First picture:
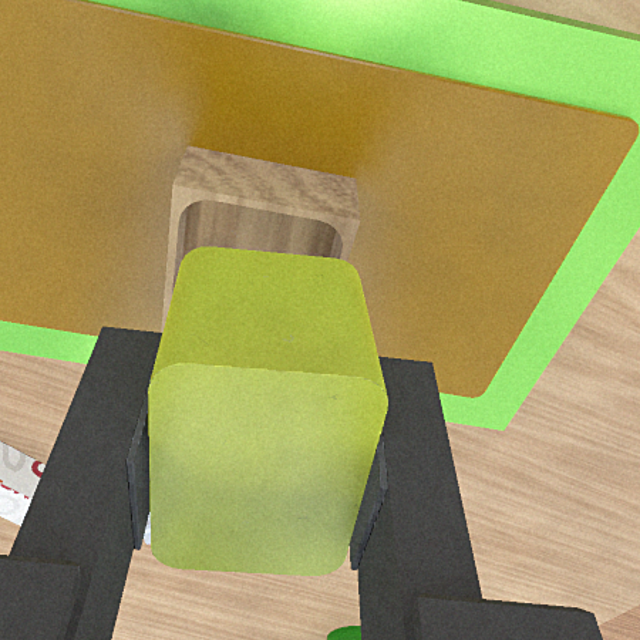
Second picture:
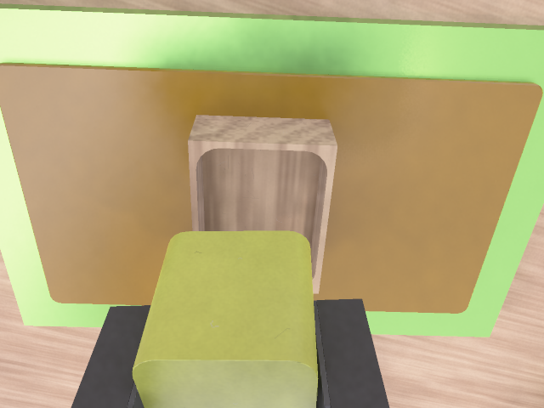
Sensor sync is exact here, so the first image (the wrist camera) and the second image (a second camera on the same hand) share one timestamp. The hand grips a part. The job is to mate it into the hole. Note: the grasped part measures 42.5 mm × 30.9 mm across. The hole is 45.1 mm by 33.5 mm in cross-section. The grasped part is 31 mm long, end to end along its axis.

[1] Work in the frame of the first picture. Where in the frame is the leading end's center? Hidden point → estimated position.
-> (261, 353)
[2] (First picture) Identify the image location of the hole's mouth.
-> (249, 299)
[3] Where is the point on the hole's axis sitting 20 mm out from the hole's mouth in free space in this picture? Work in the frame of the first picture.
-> (240, 362)
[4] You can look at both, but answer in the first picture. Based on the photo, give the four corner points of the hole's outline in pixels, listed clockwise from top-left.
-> (181, 194), (349, 226), (302, 381), (166, 359)
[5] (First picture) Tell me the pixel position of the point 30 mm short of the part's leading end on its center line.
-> (258, 478)
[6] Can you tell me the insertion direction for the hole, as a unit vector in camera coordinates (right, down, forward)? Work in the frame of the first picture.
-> [0.04, -0.65, 0.76]
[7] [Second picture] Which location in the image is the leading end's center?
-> (244, 297)
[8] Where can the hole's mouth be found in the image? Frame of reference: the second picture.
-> (259, 224)
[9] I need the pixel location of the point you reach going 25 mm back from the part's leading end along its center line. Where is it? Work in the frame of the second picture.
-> (235, 395)
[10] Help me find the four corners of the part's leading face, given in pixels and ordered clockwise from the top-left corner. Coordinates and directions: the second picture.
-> (164, 231), (310, 230), (307, 351), (192, 350)
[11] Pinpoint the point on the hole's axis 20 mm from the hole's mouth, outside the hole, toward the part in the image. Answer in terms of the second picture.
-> (259, 271)
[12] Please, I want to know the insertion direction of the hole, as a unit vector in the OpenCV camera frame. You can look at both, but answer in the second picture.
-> [0.00, -0.52, 0.85]
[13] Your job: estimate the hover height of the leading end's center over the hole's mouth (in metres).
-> 0.0227 m
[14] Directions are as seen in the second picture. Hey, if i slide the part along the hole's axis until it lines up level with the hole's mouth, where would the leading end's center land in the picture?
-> (247, 241)
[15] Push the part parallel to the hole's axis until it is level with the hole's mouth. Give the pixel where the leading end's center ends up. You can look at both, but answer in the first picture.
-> (268, 280)
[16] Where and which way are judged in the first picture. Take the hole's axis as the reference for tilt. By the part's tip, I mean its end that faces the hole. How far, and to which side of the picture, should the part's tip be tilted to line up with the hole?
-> 2° to the right
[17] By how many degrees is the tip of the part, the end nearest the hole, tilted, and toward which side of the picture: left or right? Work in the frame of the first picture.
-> 2° to the left
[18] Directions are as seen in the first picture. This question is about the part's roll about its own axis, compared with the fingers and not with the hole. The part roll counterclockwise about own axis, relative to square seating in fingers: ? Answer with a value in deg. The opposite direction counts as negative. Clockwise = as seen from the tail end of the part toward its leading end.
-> 0
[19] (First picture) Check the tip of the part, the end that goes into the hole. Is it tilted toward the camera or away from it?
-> Away from it
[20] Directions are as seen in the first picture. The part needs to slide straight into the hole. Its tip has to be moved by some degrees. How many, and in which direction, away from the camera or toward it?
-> 6 degrees, toward the camera.
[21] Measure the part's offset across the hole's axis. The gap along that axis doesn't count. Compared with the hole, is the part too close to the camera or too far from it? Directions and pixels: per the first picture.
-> Too close
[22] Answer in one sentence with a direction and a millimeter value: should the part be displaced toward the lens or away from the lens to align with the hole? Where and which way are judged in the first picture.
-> It should be displaced 5.6 mm away from the lens.
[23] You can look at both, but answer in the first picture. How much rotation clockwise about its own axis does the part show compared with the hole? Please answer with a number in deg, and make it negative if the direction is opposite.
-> -4
